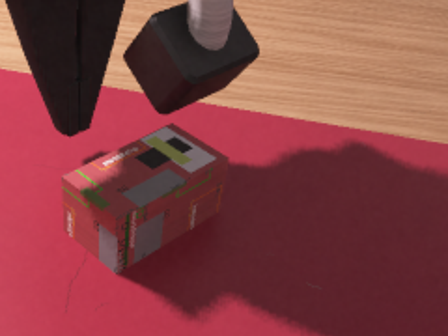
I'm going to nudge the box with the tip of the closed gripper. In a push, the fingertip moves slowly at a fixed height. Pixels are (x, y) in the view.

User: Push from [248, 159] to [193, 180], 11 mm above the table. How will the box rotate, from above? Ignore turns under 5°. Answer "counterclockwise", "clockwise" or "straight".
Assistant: straight

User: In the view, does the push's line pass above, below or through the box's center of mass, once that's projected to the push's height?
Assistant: Through it

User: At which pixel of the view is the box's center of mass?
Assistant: [145, 194]
